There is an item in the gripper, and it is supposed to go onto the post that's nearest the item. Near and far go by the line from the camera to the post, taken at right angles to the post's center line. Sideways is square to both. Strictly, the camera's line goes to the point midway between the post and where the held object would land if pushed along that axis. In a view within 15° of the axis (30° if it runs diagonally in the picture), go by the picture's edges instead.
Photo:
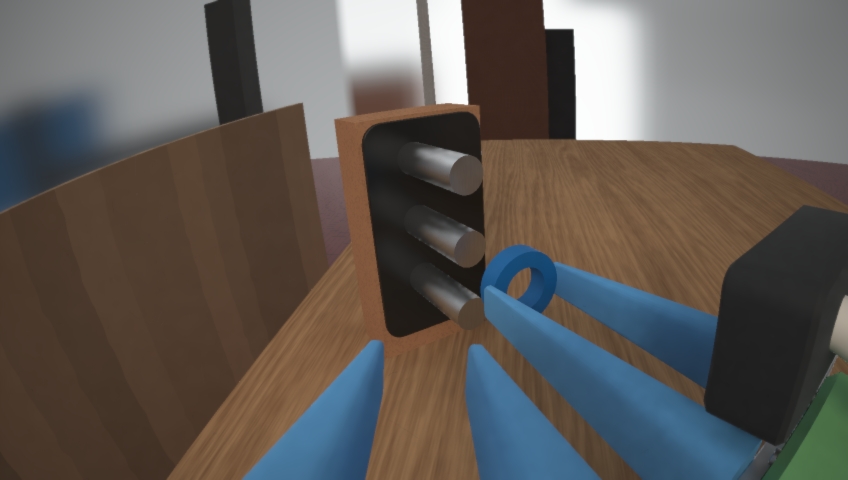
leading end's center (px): (513, 281)
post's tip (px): (470, 249)
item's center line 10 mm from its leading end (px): (525, 289)
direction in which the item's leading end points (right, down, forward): [-0.40, -0.30, 0.86]
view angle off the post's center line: 40.0°
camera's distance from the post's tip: 23.2 cm
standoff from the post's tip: 34.8 mm
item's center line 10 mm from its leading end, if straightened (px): (527, 289)
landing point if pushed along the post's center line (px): (471, 256)
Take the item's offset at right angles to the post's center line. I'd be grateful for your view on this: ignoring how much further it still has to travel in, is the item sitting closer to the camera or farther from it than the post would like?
farther
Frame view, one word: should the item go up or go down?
up
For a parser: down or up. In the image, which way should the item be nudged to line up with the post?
up
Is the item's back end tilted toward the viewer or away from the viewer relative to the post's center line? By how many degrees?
toward, 5.1°
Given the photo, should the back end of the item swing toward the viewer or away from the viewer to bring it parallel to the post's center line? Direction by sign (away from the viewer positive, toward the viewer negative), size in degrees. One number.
+5.1
